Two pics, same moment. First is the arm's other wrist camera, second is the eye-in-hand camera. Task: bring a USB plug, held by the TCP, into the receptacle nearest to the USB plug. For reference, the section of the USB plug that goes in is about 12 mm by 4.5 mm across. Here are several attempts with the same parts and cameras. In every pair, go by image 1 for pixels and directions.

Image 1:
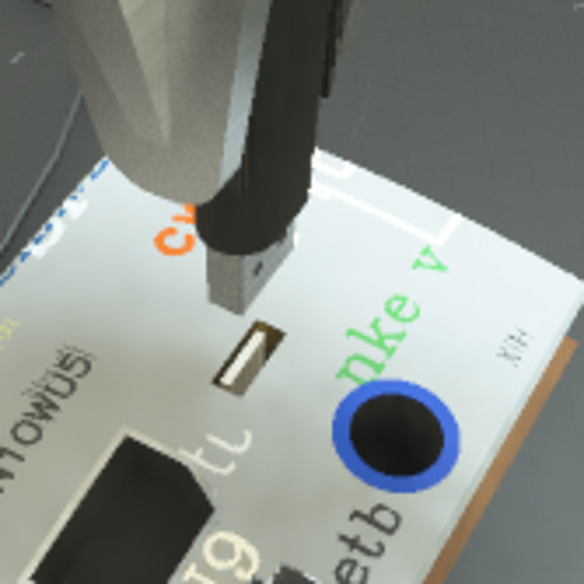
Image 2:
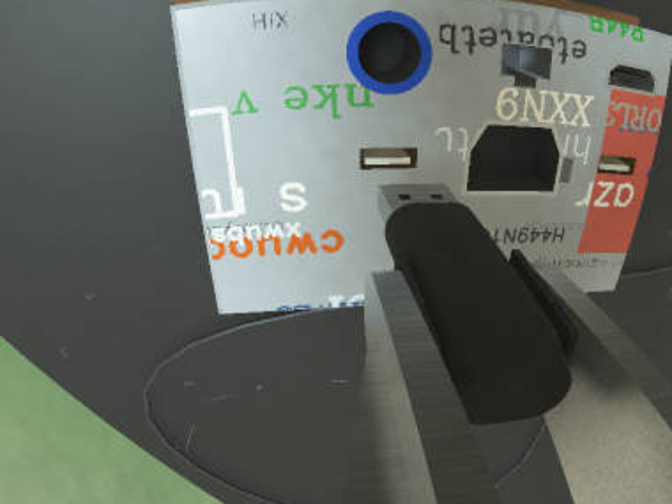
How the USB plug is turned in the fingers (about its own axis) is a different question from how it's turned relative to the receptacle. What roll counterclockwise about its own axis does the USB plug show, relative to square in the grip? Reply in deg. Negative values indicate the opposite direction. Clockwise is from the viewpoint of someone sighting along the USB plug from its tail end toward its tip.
0
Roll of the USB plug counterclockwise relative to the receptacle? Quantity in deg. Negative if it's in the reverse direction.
0
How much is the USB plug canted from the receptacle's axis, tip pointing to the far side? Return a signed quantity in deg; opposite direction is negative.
0
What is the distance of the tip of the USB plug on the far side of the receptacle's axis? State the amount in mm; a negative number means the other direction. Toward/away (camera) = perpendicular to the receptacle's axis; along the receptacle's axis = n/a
0.0
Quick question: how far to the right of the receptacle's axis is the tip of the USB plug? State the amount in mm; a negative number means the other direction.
0.0

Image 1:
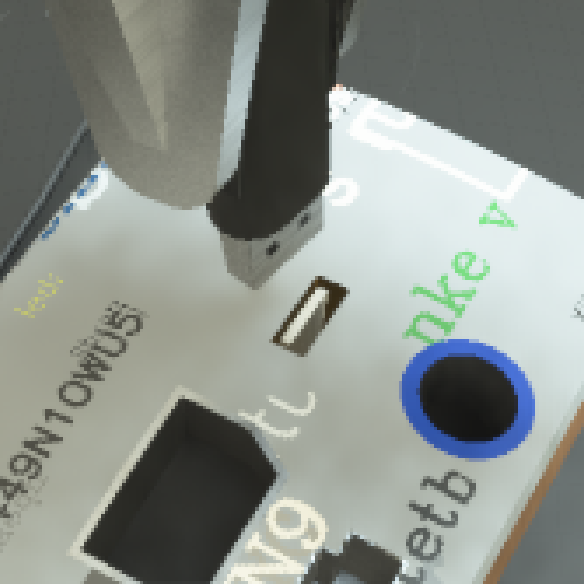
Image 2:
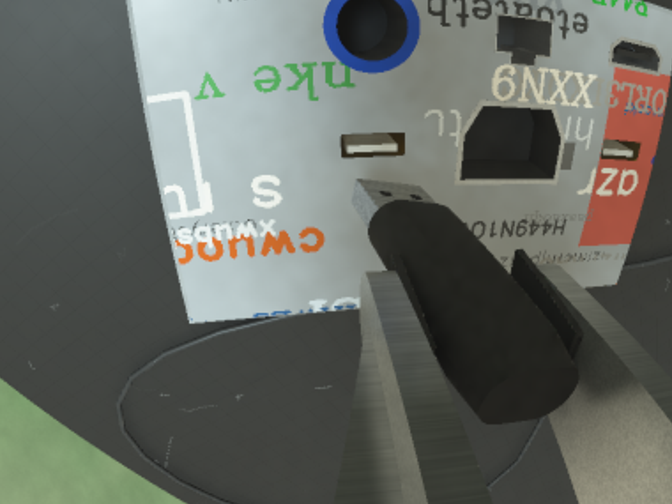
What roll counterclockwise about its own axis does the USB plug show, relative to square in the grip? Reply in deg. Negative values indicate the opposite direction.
-12
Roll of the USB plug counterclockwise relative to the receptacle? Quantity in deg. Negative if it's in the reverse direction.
-12
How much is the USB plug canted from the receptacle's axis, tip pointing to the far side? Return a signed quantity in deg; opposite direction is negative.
4
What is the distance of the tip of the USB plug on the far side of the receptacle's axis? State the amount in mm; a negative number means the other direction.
2.5
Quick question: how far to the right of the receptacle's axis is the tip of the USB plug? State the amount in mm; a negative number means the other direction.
-4.5

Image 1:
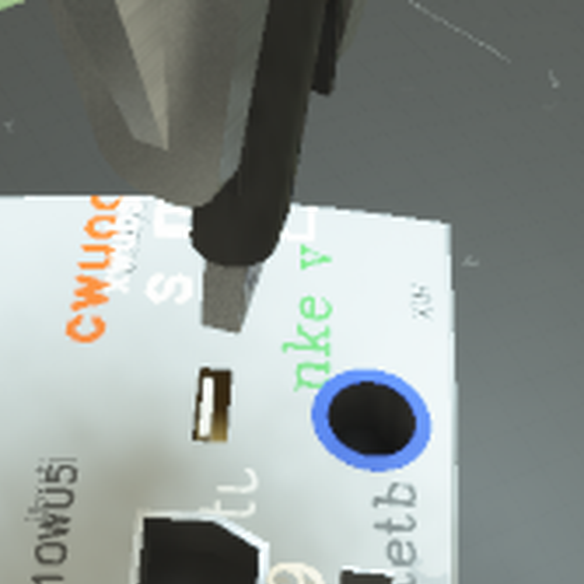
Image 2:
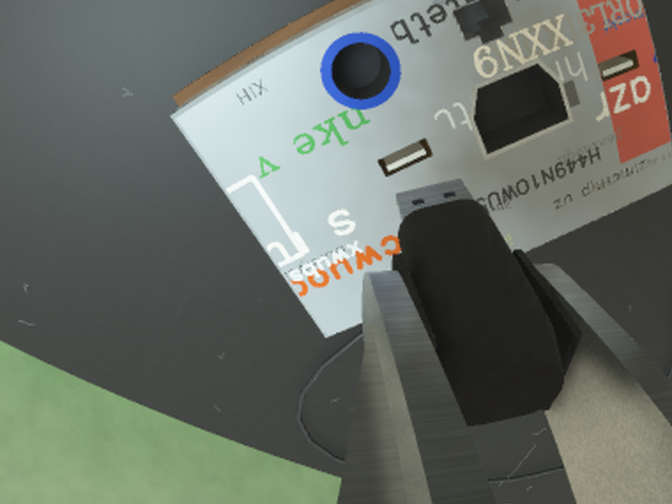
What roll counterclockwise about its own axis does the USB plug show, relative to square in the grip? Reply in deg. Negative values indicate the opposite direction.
16
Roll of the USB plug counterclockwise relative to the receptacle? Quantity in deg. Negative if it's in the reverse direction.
-11
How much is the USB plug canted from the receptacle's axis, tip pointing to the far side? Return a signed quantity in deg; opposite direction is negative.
-3
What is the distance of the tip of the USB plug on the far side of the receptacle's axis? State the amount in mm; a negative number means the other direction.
-0.4
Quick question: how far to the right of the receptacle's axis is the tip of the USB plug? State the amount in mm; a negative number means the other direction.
2.1

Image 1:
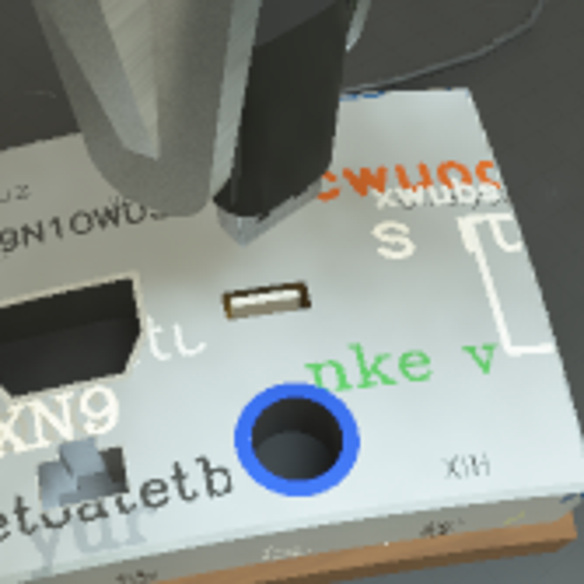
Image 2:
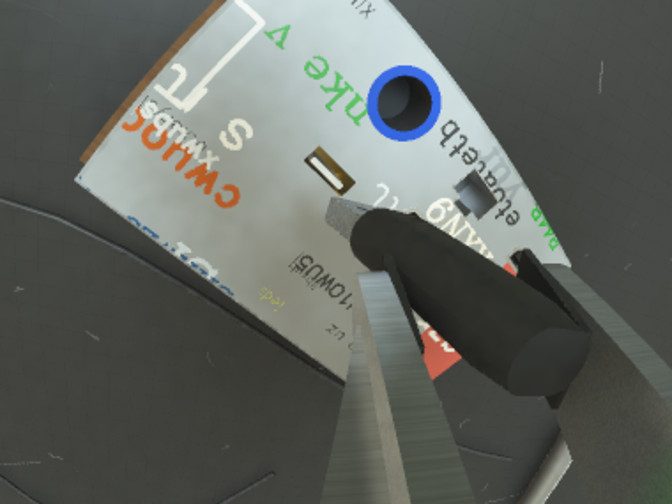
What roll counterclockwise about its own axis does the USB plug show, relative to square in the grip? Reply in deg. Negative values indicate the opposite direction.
-20
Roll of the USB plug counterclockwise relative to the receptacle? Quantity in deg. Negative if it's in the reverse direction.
28
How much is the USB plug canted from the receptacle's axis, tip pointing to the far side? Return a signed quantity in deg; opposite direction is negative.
12
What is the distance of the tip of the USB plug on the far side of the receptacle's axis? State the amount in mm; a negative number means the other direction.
-0.1
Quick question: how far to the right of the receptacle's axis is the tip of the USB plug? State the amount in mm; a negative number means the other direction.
0.0
